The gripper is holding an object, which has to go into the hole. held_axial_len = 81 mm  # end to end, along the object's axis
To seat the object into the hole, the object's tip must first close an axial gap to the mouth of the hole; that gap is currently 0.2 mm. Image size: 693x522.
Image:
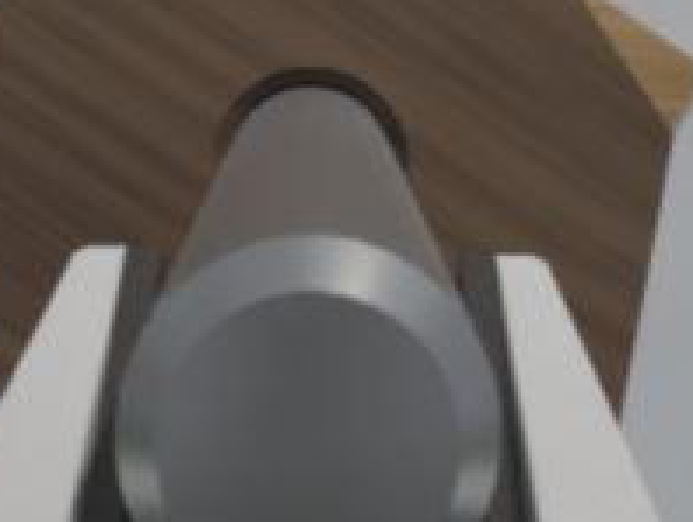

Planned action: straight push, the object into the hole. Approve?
Yes. It's lined up and straight, so push it straight in.
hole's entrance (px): [310, 166]
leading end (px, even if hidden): [309, 167]
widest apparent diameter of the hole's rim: 168 px
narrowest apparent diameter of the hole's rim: 164 px
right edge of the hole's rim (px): [392, 166]
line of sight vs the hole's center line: 8°
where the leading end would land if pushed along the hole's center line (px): [309, 167]
